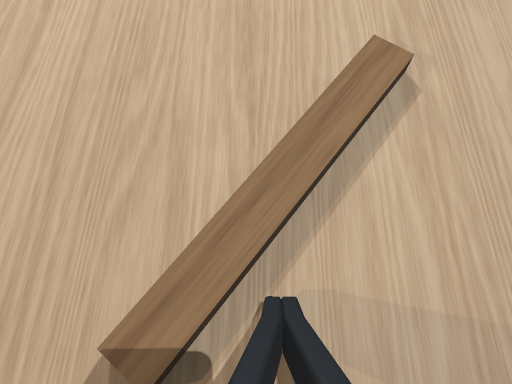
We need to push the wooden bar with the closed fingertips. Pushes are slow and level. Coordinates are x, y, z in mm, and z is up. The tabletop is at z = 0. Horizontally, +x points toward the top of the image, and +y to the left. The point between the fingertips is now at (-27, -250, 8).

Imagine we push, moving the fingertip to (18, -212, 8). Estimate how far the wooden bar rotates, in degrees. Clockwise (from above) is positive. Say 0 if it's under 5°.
15
